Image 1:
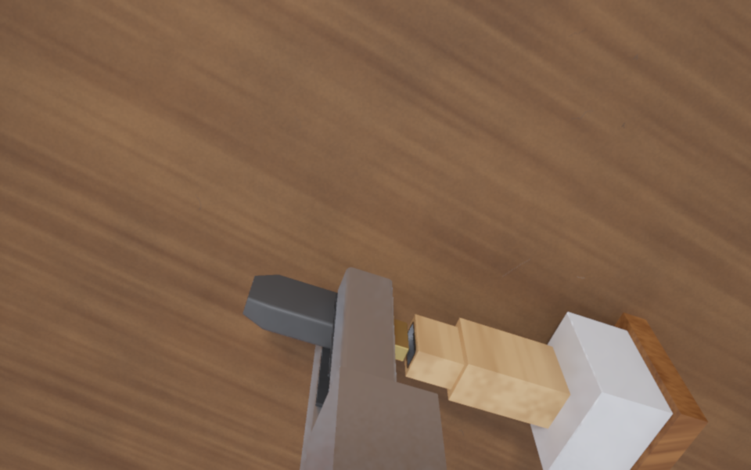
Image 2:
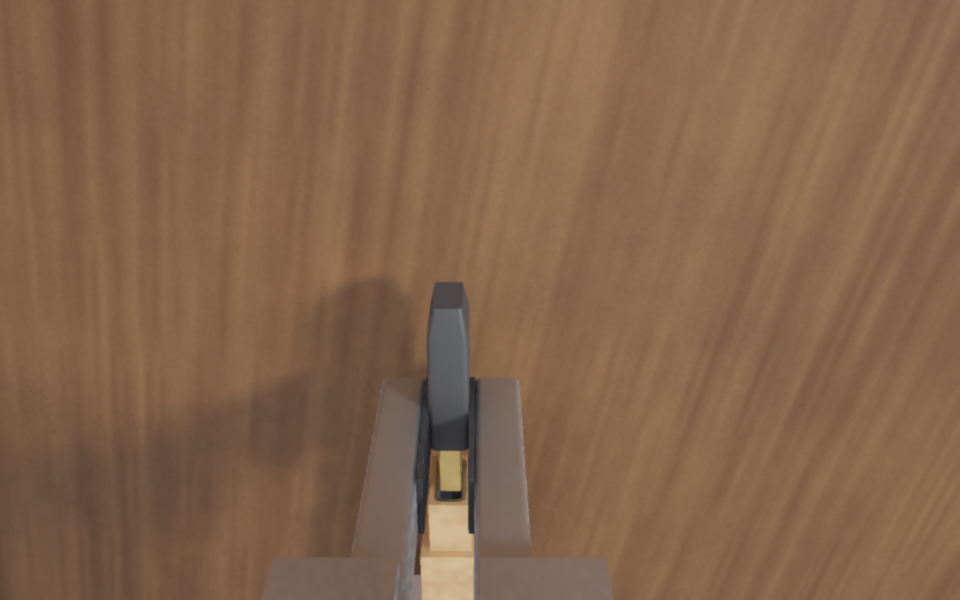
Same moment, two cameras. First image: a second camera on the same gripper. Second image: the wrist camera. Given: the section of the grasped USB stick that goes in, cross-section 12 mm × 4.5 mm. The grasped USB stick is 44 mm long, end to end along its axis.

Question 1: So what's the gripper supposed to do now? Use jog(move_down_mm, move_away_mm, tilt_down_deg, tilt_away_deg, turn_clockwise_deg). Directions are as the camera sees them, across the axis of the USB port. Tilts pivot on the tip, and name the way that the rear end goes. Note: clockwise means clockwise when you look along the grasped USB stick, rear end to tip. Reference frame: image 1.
jog(0.3, -0.2, 0, 0, 0)
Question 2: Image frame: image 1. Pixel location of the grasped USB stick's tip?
(405, 341)
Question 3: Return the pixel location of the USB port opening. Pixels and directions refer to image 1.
(410, 344)
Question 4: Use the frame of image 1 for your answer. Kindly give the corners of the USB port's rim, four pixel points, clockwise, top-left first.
(412, 323), (415, 351), (408, 366), (406, 337)
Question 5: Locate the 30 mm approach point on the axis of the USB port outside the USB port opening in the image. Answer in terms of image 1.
(305, 312)
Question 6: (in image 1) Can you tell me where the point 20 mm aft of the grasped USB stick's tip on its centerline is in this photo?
(336, 320)
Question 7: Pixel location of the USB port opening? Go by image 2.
(450, 479)
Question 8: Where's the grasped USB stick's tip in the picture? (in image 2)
(451, 473)
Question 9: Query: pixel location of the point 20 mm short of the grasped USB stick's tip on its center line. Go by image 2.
(450, 397)
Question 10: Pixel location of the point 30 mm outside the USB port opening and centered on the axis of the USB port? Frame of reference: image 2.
(448, 363)
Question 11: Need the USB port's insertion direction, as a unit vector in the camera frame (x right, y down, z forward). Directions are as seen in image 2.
[0.00, 0.88, 0.47]
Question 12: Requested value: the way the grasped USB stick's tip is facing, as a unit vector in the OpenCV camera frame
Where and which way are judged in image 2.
[0.00, 0.88, 0.47]
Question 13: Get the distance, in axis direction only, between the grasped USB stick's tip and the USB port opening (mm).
1
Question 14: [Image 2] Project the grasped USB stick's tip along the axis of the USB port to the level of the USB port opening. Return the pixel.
(451, 478)
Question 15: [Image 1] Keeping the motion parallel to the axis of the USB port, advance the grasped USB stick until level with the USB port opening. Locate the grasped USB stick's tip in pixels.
(410, 343)
